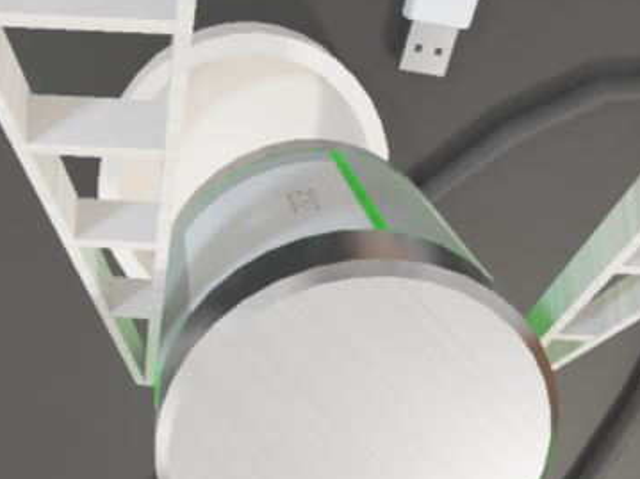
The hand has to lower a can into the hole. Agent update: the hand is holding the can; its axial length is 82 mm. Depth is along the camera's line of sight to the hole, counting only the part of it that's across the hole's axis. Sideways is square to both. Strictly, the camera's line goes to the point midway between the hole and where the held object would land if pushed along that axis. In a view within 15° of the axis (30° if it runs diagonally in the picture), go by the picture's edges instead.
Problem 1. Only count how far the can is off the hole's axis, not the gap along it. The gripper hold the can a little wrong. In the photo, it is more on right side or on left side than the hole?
Right side
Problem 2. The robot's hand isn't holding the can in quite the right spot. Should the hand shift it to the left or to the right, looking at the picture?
It should shift it to the left.
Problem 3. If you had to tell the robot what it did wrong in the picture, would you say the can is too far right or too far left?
I'd say it's too far right.
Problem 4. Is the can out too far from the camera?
Yes
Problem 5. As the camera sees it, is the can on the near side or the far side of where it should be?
the far side
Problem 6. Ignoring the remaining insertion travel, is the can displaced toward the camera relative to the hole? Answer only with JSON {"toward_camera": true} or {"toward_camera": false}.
{"toward_camera": false}
